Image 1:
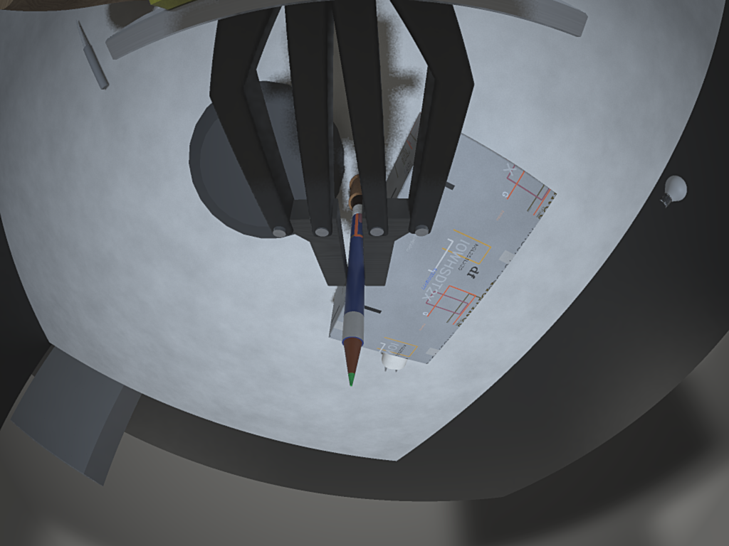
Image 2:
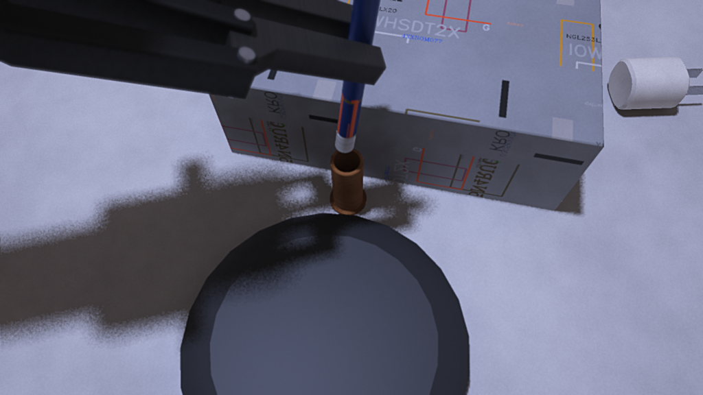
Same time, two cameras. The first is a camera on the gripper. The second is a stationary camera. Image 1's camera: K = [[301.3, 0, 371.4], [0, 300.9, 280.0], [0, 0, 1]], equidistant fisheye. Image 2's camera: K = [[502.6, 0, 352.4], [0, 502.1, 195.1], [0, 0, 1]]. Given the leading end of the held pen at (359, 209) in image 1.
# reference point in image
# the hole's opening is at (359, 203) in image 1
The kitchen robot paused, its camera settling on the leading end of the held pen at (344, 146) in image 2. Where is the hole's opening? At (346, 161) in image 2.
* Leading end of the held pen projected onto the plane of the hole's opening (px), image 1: (360, 202)
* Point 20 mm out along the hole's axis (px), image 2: (346, 136)
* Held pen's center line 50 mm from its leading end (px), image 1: (356, 259)

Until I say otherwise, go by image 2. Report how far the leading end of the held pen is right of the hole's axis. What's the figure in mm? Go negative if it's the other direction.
-0.9

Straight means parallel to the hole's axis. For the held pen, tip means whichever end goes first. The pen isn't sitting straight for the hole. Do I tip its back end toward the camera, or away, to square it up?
Toward
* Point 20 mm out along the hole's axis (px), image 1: (358, 215)
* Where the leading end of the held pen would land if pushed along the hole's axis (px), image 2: (344, 161)
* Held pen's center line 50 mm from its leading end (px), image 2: (356, 66)
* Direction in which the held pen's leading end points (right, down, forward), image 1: [-0.01, -0.68, 0.73]

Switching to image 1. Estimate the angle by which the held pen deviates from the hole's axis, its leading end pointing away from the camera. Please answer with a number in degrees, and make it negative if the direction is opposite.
-6.5

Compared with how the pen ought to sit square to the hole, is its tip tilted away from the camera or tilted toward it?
Toward it
